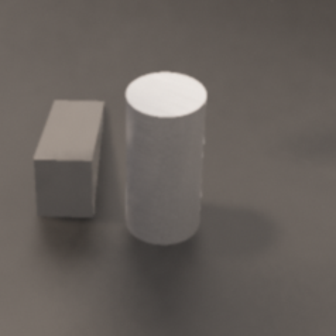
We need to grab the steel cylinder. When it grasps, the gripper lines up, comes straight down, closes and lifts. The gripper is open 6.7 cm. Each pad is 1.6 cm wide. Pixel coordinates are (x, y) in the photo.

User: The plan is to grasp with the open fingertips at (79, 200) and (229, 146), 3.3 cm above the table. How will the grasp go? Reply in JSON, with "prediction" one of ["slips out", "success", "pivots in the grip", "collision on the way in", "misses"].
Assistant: {"prediction": "success"}
